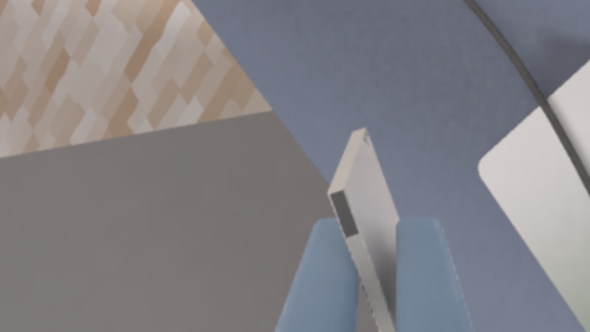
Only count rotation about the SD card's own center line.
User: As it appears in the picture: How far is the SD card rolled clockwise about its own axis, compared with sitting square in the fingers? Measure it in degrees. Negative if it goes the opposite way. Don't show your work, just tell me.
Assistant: -19
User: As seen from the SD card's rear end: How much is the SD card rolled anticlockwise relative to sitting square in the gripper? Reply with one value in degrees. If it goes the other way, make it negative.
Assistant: 19
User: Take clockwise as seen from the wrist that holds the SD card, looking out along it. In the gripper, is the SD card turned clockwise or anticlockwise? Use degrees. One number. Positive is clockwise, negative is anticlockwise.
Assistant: -19
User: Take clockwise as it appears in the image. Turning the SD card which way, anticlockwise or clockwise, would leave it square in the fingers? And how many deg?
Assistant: 19 degrees clockwise
